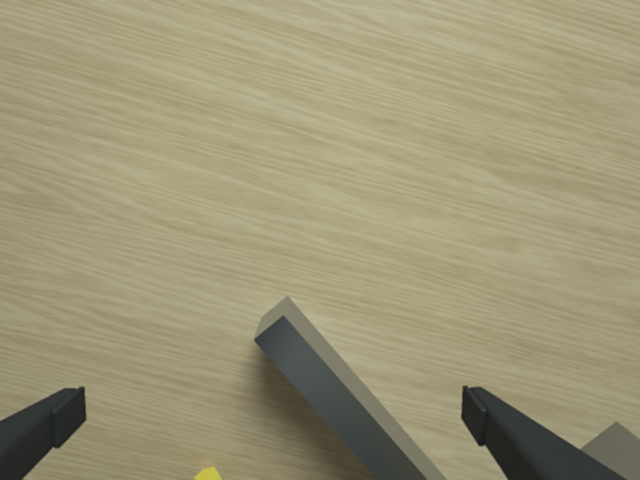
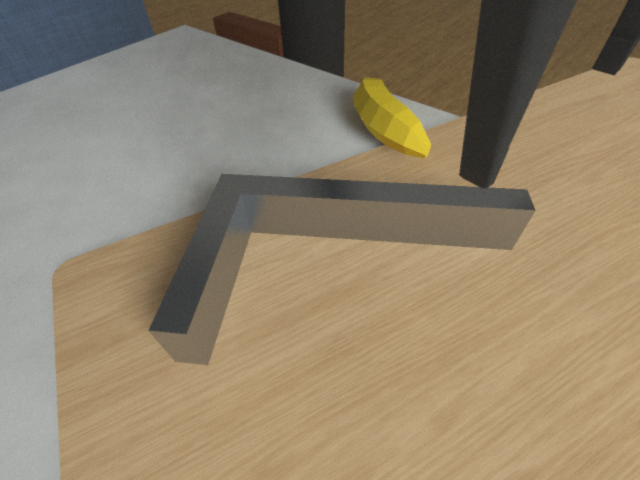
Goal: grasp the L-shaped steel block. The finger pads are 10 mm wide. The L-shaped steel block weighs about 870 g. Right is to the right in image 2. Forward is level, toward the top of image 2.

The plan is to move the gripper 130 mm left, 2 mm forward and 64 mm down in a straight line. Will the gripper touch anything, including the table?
Yes.
